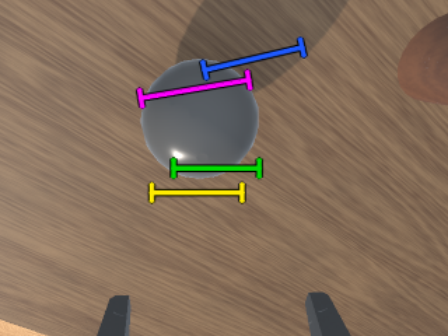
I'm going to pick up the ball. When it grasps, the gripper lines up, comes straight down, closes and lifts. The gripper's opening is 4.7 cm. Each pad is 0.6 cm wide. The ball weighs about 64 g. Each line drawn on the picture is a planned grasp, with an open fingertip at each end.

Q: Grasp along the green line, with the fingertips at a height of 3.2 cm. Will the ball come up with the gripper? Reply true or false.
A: false
